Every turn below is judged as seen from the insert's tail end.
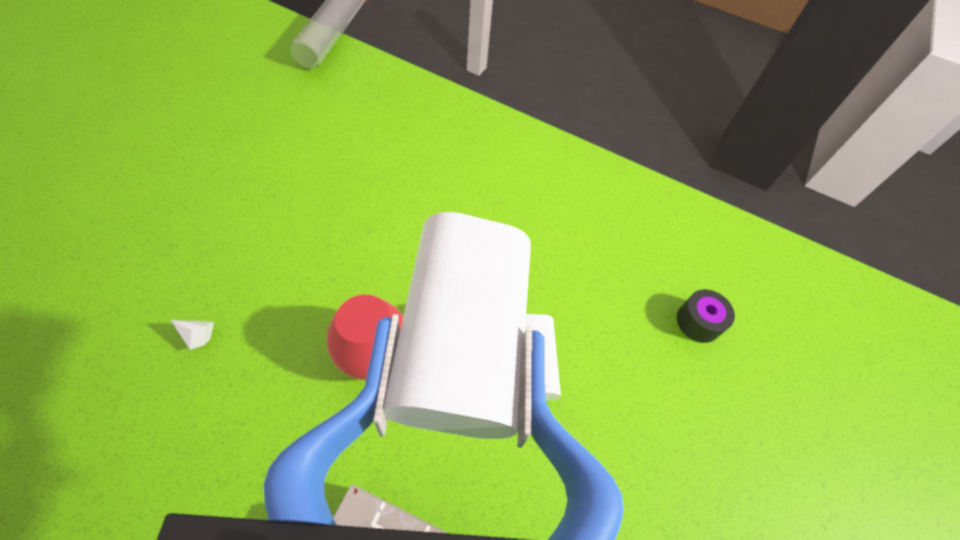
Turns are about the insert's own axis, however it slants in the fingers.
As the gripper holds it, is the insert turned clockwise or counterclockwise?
Clockwise
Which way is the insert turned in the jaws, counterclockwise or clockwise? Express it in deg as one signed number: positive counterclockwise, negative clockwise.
-10
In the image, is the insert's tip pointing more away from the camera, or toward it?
Away
